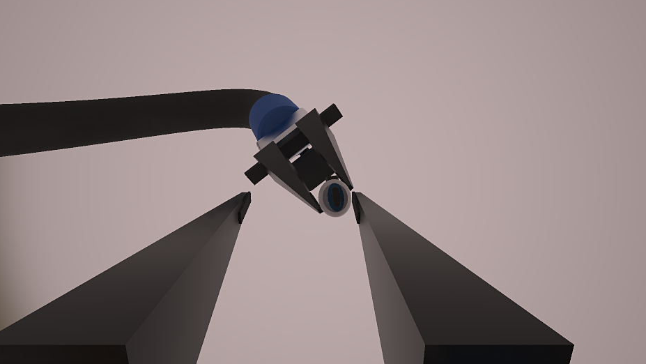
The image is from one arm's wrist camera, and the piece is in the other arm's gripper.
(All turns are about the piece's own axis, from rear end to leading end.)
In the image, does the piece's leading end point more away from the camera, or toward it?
toward
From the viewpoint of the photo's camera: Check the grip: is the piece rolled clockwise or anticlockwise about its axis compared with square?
clockwise
